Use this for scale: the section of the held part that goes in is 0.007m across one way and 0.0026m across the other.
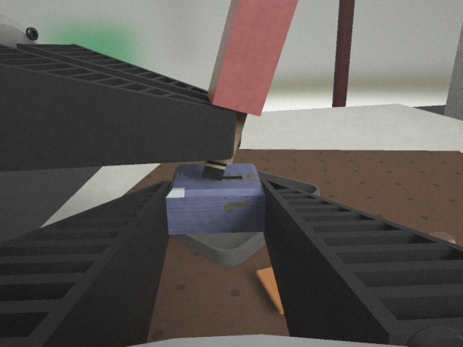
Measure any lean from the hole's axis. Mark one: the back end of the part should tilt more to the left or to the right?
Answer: left
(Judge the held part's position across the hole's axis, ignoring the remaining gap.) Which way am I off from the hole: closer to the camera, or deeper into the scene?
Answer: Closer to the camera.
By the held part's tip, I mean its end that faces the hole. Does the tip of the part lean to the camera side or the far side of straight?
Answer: It leans to the far side, by 2°.
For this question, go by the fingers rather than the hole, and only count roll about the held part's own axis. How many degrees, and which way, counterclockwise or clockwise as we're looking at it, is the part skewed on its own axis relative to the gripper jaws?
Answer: 24 degrees counterclockwise
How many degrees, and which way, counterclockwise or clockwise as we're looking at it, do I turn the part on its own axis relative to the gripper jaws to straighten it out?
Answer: 24 degrees clockwise
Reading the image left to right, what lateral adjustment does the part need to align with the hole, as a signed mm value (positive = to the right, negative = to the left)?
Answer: +7.4 mm
